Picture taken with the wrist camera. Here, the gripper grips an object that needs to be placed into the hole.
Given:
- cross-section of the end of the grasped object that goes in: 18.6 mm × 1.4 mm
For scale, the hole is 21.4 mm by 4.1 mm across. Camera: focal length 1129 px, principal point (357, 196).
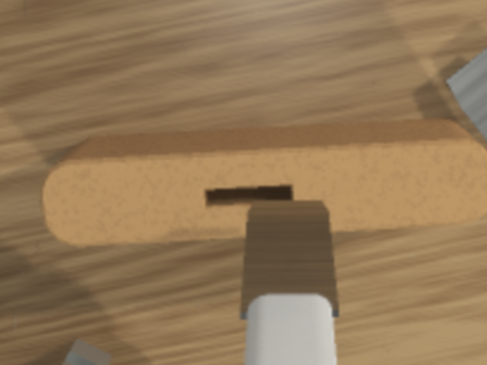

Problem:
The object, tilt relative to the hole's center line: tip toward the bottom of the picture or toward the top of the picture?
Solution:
up

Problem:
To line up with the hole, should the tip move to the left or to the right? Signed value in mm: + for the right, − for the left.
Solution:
-9.7

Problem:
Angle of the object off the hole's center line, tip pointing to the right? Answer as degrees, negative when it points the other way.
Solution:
0
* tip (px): (287, 201)
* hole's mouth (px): (248, 195)
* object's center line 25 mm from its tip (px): (288, 244)
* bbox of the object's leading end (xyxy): [254, 199, 321, 203]

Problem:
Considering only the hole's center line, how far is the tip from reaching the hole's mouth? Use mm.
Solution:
Unclear from nearly end-on: roughly 0 to 29 mm. A side view would settle it.
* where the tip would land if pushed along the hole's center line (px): (287, 192)
